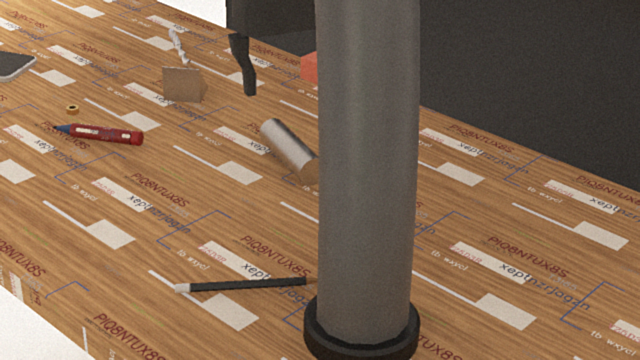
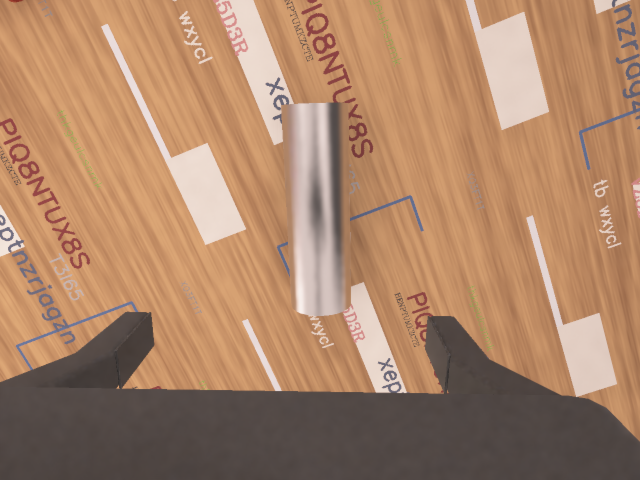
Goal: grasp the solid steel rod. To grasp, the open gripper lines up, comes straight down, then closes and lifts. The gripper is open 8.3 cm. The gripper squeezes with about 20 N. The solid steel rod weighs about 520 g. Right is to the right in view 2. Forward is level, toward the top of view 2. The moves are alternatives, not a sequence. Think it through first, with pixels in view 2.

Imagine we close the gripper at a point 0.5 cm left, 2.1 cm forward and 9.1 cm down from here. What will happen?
Open fingertips: (208, 204) and (377, 207)
Their height above the table: 0.6 cm
Way in: clear.
The fingers overlap it by 2.4 cm from their tips.
Width at the pads: 3.0 cm
Once gripped, the pads press on it head-on.
Weight: about 520 g
Center of mass: (318, 209), 0.0 cm horizontally from the middle of where it's gripped
The pads can hold that.
Answer: It's held firmly, and lifts cleanly.

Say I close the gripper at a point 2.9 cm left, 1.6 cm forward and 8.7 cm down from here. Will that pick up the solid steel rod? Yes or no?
Open fingertips: (157, 217) and (328, 219)
Their height above the table: 1.0 cm
Way in: a finger hits the solid steel rod at (329, 239).
Answer: No

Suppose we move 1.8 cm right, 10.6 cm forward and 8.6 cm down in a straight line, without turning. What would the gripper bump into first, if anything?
Path of the gripper's tip: (289, 330) to (342, 12)
Height above the table: 9.7 cm to 1.1 cm
Nothing is in the way.
Answer: Nothing

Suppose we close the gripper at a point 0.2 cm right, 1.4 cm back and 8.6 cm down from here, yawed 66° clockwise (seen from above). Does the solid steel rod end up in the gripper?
Open fingertips: (272, 201) and (340, 344)
Their height above the table: 1.1 cm
Way in: clear.
The fingers overlap it by 1.9 cm from their tips.
They meet a corner or a slope.
That's too steep for friction to hold.
Answer: No

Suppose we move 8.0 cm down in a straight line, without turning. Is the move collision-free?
Path of the gripper's tip: (289, 330) to (302, 253)
Height above the table: 9.7 cm to 1.7 cm
Nothing is in the way.
Answer: Yes.
